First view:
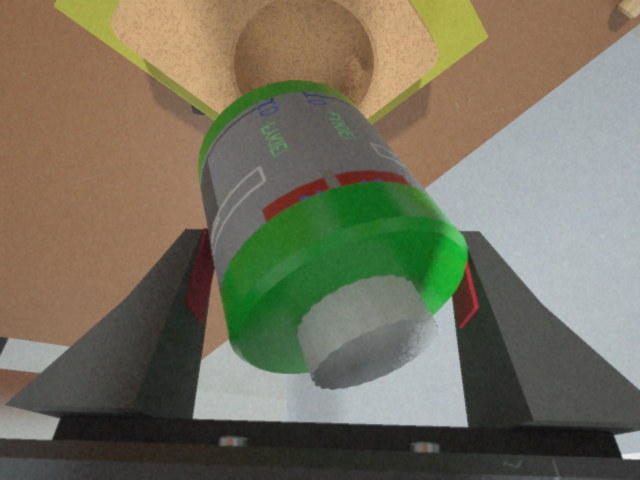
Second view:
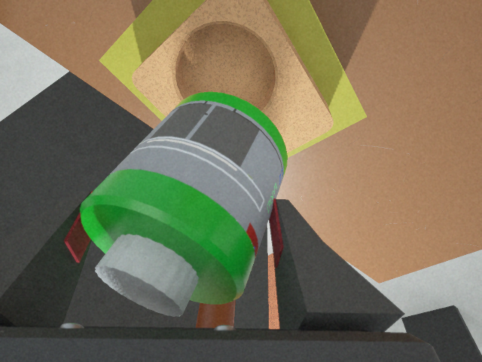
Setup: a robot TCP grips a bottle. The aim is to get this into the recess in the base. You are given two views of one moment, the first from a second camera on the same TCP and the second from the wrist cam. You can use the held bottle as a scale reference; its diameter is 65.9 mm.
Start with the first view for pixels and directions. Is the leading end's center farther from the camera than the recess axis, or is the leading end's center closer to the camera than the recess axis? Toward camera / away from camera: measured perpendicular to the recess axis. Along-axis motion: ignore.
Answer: Closer
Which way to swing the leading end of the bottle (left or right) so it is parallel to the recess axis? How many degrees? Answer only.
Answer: 16° right
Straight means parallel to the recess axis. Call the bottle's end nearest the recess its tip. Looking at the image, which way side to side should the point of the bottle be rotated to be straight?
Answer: Right
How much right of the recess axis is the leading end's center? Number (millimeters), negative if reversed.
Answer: -9
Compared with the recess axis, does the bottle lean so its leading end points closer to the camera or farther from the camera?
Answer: Farther
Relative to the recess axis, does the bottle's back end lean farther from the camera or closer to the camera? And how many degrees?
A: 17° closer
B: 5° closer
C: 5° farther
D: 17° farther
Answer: B
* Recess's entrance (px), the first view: (304, 76)
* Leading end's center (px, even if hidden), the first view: (286, 165)
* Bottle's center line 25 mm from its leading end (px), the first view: (306, 207)
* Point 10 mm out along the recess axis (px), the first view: (305, 86)
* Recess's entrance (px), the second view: (224, 81)
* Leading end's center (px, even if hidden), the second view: (226, 148)
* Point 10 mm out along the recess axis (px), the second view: (223, 87)
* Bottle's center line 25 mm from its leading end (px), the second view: (207, 181)
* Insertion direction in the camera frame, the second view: [0.07, -0.68, 0.73]
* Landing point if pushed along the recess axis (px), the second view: (236, 89)
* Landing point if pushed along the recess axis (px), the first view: (286, 66)
